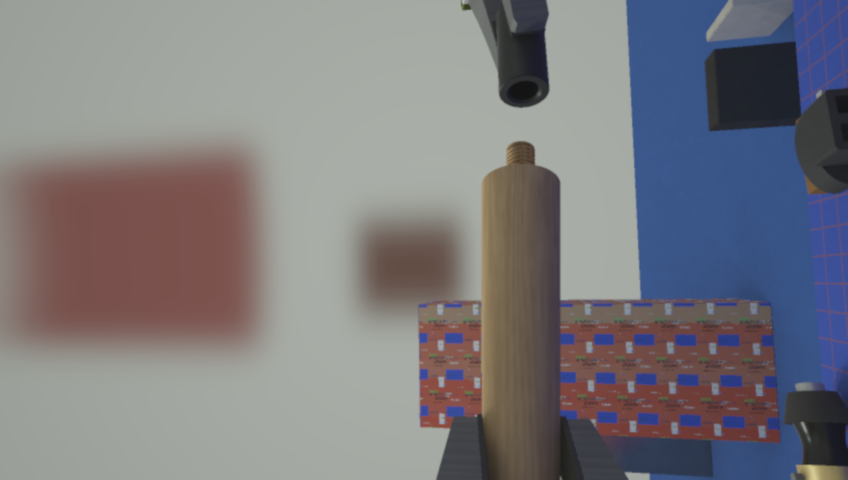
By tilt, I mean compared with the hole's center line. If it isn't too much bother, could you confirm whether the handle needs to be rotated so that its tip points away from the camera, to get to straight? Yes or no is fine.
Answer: No
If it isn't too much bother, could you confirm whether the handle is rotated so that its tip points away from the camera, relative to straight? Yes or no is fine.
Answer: Yes
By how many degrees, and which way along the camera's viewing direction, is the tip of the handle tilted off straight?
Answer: 3° away from the camera
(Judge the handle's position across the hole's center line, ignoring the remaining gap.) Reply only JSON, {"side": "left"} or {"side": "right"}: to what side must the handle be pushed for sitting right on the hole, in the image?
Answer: {"side": "right"}
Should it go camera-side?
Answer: No.
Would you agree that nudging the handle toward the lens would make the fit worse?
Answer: Yes
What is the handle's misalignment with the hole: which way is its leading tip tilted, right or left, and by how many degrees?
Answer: Right, 2 degrees
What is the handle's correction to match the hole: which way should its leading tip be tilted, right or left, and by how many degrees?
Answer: Left, 2 degrees
